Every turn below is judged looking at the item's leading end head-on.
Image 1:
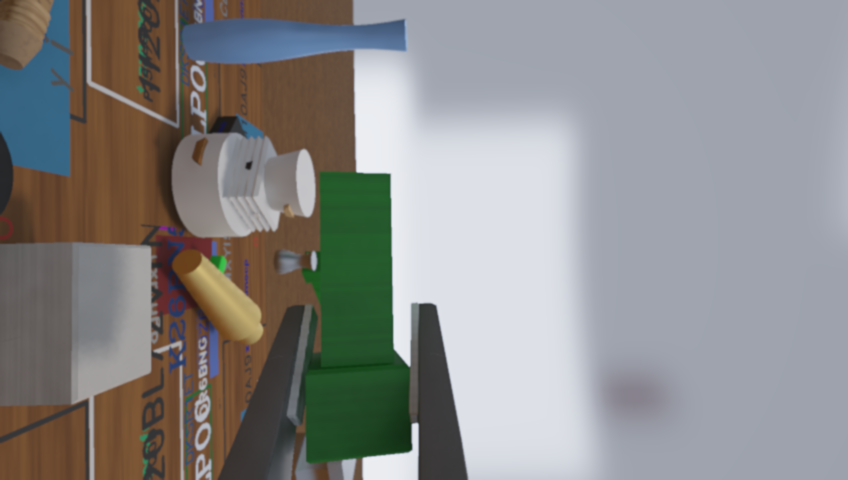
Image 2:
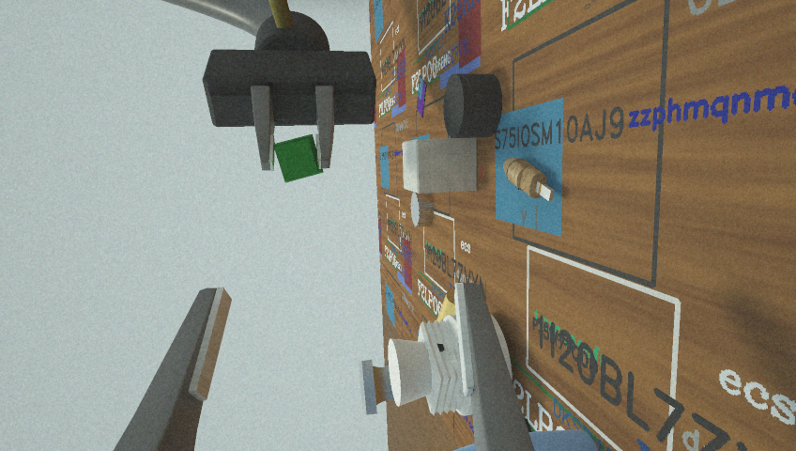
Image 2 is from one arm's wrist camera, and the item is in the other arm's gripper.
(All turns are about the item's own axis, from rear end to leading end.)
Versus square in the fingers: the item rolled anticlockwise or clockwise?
Anticlockwise
